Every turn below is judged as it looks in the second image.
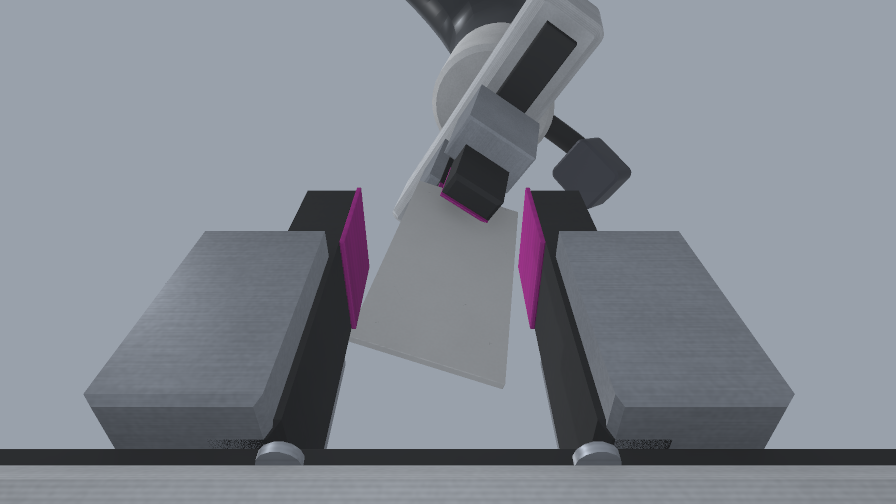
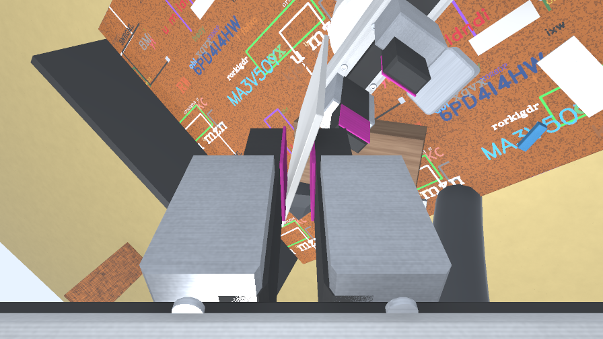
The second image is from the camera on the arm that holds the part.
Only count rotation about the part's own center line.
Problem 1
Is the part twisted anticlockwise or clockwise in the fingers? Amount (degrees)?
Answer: Clockwise, 16°
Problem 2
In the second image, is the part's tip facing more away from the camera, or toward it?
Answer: Away
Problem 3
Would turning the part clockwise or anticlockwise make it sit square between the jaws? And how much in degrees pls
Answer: Anticlockwise, 16°
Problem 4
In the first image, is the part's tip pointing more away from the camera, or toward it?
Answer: Toward
